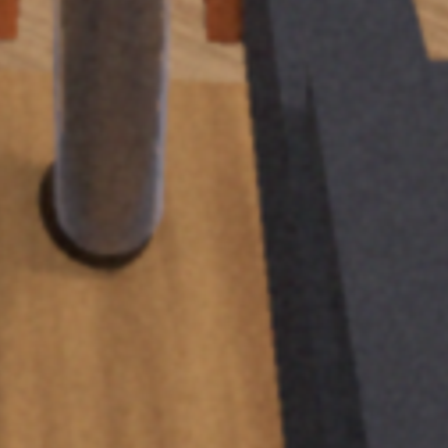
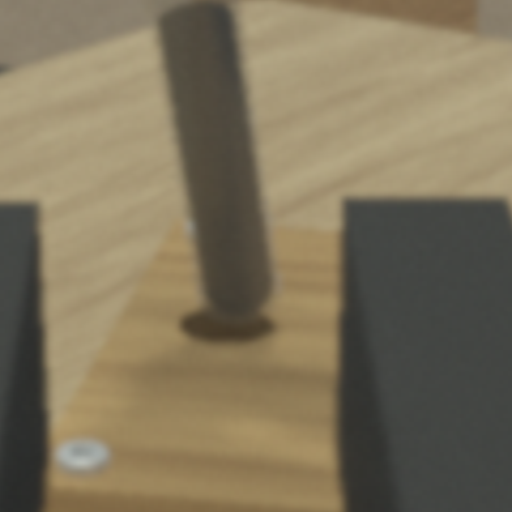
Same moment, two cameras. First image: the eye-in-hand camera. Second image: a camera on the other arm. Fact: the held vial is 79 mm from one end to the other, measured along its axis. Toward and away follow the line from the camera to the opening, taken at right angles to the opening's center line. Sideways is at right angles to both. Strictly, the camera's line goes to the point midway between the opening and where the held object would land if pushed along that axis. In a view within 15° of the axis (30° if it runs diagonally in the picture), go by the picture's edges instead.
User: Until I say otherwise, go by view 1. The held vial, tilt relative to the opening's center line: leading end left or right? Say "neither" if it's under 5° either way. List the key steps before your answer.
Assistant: Leading end at [109, 206]
30 mm back along its center line: [111, 33]
If it were straight, that would be at [216, 54]
The difference has a component of 97.7 px left
At about 11.06 px/mm, that's 97.7 / 11.06 = 8.8 mm
Its top leans asin(8.8 / 30) = 17° that way, so its leading end points right
Final answer: Right
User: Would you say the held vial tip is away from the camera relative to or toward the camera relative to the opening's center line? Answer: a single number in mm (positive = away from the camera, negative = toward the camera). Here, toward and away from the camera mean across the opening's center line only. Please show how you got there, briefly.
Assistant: View 1: leading end at [109, 206], opening at [96, 207]
View 2: leading end at [240, 299], opening at [226, 324]
Let g be the gap along the axis, d the offset away from view 1's camera, and s the offset to the right in view 1
s ≈ 1.0 mm
In view 1 it looks 0.8 mm out along the axis: 0.54 g + 0.84 d = 0.8
In view 2 it looks 3.4 mm out along the axis: 0.92 g + 0.3 d + 0.25 s = 3.4
Solving: g = 3.9 mm, d = -1.6 mm
Final answer: -1.6
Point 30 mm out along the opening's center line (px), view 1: [200, 58]
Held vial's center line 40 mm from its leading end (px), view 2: [200, 46]
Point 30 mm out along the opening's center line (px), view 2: [228, 110]
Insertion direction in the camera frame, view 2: [0.00, 0.94, 0.34]
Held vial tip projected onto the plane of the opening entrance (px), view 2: [239, 326]
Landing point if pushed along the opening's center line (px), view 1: [96, 224]
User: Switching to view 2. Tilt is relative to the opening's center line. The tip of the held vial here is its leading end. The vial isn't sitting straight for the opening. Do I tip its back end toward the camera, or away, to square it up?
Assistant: Away
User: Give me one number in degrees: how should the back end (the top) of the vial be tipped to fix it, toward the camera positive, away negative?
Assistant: -18°
